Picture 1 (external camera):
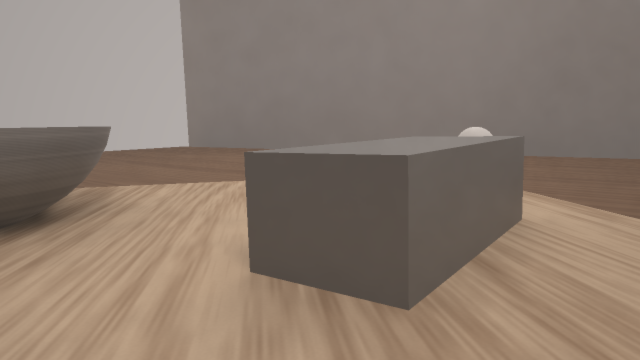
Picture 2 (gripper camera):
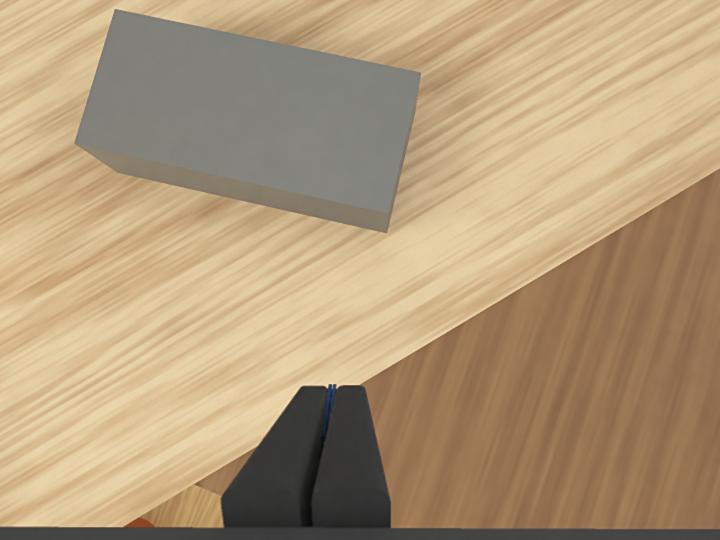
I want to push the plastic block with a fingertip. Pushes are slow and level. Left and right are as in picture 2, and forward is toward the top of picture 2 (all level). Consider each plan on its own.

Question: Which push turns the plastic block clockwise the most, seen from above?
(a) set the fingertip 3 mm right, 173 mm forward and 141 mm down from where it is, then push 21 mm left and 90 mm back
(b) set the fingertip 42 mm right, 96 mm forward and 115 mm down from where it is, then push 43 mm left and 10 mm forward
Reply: (a)

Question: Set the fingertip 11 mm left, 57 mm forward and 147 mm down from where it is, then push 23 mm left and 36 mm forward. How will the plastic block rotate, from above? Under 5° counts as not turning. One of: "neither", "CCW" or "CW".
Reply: CCW

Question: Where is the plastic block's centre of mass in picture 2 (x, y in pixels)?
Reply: (257, 126)

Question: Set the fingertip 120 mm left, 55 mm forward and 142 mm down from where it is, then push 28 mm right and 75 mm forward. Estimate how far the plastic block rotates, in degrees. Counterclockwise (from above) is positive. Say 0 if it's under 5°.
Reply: -27

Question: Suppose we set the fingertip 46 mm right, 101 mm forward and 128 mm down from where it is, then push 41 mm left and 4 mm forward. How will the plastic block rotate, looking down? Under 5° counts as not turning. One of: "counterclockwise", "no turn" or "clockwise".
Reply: no turn

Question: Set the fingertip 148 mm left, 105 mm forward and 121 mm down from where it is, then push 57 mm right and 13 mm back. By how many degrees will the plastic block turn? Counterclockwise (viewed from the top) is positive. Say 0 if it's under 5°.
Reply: 11

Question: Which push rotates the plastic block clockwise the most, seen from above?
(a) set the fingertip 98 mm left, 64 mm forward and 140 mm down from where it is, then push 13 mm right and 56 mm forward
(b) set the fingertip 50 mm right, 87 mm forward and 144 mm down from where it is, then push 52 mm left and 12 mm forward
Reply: (a)

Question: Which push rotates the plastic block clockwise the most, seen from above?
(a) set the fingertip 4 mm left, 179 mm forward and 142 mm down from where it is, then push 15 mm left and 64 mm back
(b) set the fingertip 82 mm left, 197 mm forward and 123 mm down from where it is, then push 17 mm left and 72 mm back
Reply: (a)

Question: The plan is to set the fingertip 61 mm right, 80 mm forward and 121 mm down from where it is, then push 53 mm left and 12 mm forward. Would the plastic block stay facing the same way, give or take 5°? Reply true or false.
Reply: true

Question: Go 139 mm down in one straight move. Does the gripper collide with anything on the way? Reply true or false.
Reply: false
